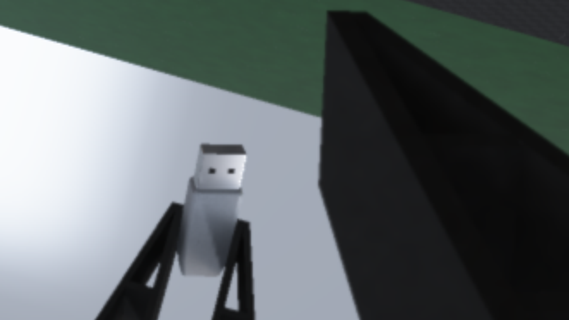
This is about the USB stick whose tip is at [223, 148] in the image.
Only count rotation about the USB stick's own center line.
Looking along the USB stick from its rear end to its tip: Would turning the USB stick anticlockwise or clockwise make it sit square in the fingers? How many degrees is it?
anticlockwise, 22.6°

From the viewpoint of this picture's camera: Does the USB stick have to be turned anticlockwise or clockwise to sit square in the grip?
clockwise

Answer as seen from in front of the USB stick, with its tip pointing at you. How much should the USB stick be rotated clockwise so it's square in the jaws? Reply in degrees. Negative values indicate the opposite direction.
22.6

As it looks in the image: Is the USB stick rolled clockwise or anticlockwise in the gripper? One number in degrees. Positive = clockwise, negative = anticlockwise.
-22.6
